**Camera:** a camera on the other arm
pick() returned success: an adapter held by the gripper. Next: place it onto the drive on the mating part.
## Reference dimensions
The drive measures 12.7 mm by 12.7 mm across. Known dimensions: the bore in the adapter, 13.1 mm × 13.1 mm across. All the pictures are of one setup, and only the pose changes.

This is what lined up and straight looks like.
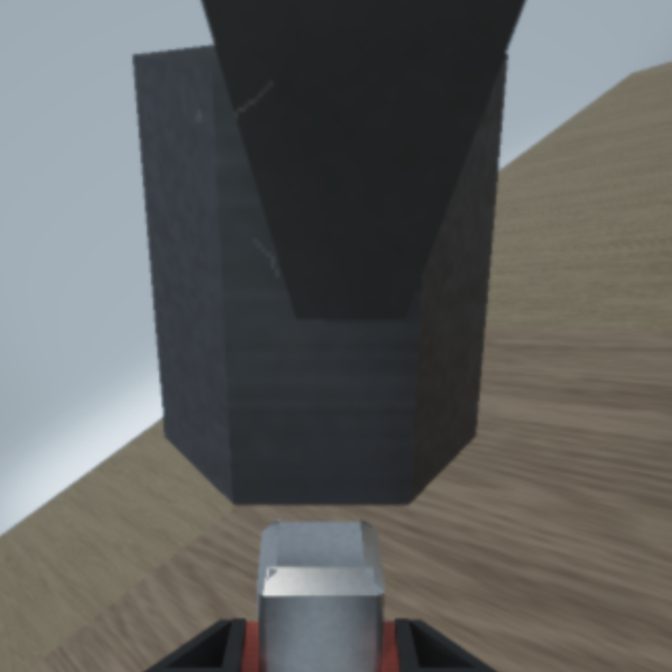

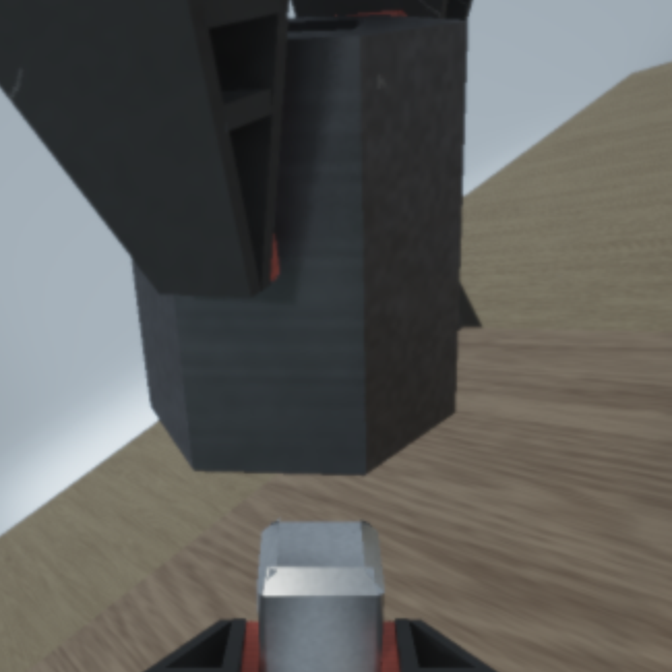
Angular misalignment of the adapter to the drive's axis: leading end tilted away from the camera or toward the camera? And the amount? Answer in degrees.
0 deg

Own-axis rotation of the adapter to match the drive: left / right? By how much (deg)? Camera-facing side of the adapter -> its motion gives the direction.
right, 7 deg

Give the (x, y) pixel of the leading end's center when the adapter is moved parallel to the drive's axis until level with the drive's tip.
(301, 533)

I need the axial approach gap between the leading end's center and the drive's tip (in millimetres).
13.9 mm

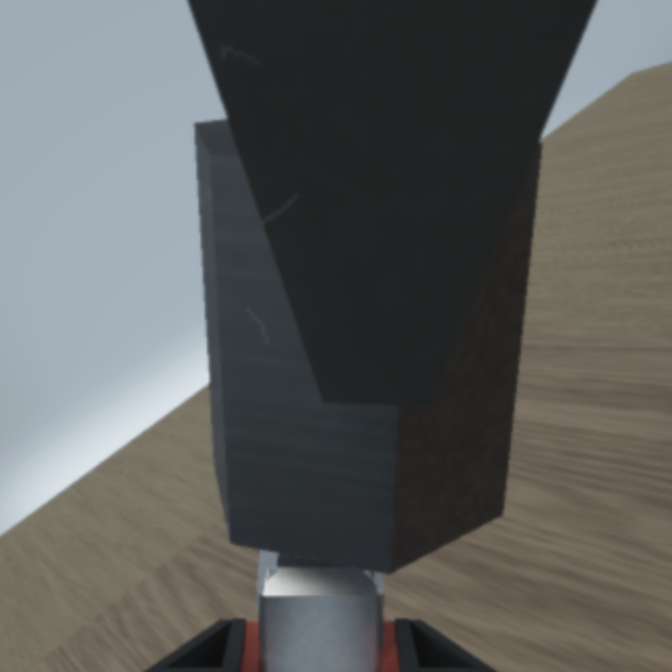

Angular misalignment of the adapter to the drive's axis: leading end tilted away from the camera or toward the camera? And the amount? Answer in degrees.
0 deg

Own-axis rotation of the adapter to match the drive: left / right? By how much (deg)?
right, 19 deg

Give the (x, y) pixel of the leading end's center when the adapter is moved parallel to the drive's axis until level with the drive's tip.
(351, 543)

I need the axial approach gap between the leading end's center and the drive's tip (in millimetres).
6.0 mm

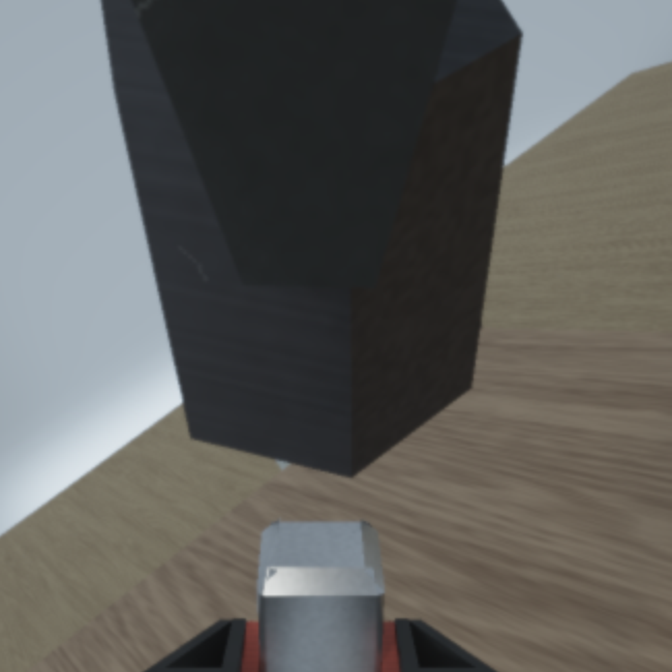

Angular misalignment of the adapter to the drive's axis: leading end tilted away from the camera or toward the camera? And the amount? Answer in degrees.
away, 25 deg

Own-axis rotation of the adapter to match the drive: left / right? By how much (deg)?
right, 19 deg

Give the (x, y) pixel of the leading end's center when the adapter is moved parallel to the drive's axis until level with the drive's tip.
(316, 530)

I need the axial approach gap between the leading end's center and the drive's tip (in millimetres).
19.7 mm

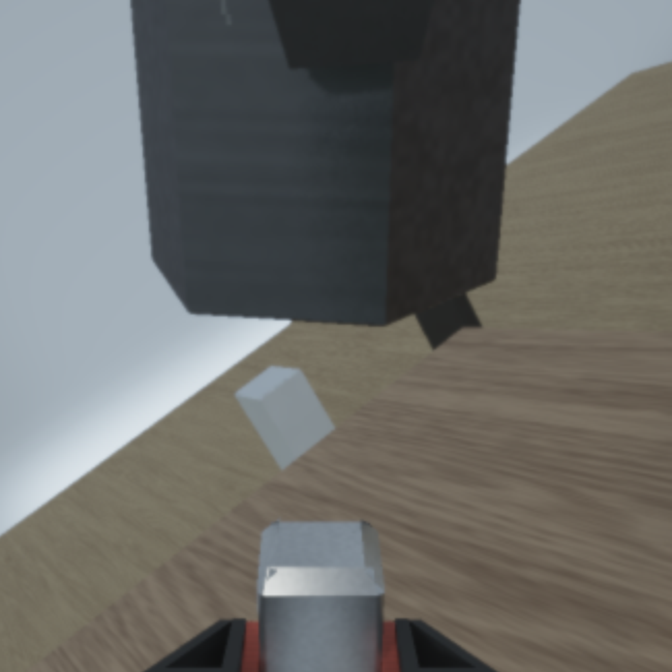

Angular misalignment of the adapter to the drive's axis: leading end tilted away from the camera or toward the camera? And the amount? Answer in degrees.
0 deg

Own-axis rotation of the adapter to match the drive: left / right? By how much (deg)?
right, 12 deg

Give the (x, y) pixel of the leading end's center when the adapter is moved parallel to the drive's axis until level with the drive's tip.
(318, 557)

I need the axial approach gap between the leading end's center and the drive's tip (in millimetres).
29.4 mm

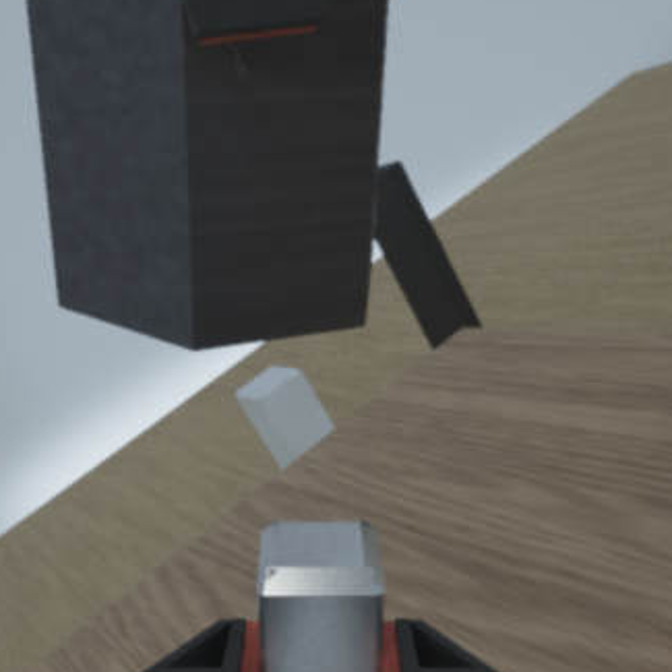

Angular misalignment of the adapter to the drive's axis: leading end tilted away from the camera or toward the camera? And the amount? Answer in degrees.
away, 2 deg

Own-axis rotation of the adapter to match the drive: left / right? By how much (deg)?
left, 25 deg

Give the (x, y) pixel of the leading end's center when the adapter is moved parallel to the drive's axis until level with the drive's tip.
(237, 536)

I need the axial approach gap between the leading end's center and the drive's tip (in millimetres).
26.7 mm
